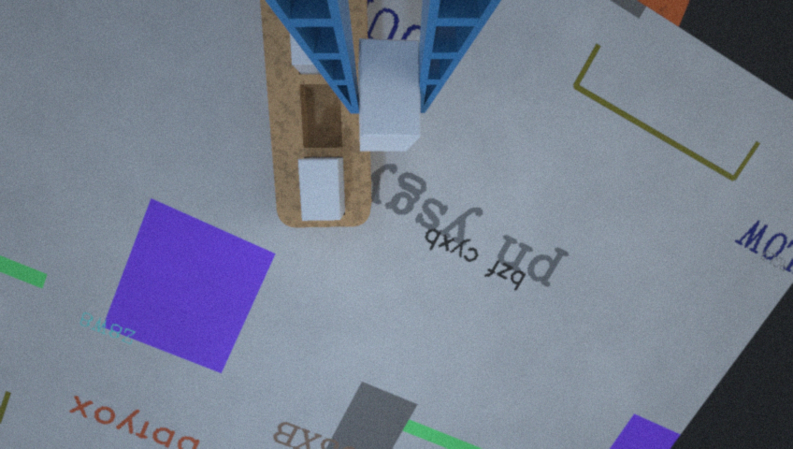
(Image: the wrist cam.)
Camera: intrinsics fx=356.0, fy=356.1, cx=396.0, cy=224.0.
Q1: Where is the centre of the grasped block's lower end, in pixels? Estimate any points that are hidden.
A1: [382, 114]
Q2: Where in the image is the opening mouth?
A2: [321, 116]
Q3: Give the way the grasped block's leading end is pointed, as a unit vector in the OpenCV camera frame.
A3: [-0.12, -0.06, 0.99]
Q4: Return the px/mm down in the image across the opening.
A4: 2.1
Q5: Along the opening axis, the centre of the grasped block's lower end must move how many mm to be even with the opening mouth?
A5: Unclear when looking along the axis: probably 25 to 45 mm. A look from the side would help.
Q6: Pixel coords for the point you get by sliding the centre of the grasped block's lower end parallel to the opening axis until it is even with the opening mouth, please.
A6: [381, 121]
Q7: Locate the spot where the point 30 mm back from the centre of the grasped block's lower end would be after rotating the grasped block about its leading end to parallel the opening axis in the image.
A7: [383, 104]
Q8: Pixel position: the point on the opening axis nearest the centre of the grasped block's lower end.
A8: [304, 107]
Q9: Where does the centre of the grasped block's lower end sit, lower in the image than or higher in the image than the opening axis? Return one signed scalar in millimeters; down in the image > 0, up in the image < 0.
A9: 2
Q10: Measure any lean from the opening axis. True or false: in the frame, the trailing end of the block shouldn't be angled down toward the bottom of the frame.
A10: False
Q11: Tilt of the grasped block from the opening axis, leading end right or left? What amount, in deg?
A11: Left, 4°
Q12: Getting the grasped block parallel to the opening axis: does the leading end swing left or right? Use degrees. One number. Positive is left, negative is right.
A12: -4
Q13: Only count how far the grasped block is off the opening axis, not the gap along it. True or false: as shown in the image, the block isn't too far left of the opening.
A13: True
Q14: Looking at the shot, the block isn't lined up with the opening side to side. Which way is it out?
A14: Right
